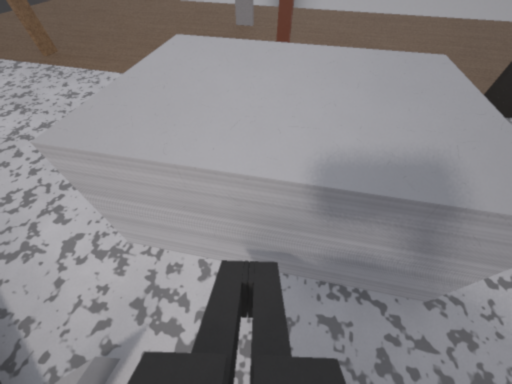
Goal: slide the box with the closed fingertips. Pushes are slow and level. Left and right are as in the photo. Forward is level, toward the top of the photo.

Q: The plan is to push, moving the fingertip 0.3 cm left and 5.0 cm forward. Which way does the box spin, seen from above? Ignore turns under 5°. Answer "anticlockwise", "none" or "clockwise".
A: clockwise

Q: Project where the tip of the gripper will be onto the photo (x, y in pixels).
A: (245, 197)

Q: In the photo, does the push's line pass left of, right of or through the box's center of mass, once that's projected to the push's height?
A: Left of it
